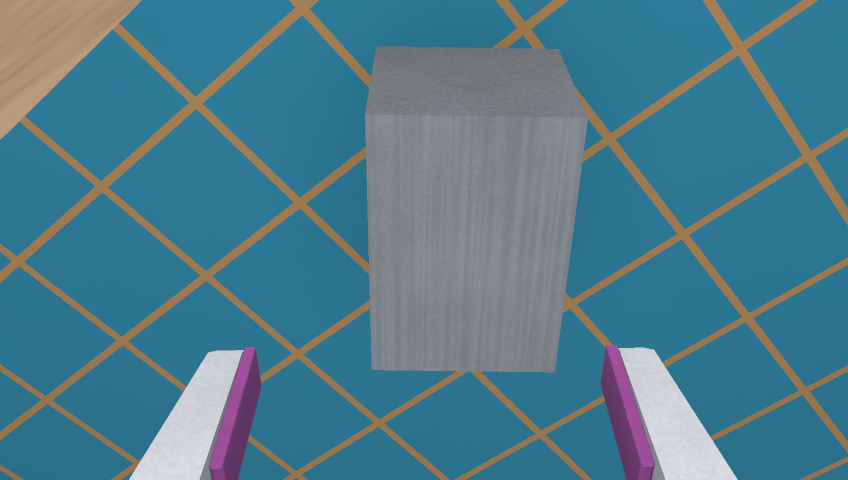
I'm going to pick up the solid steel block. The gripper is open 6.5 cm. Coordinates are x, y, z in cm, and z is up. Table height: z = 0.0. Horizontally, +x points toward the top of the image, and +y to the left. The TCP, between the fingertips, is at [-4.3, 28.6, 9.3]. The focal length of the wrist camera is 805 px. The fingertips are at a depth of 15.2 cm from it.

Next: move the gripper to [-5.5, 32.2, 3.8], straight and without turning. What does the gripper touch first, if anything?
The solid steel block

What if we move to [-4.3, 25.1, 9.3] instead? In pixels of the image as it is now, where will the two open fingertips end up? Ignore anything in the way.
[442, 365] and [786, 363]

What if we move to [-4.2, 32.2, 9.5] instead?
[67, 370] and [414, 368]

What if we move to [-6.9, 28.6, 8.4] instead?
[279, 432] and [580, 430]

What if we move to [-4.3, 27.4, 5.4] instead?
[343, 255] and [626, 253]
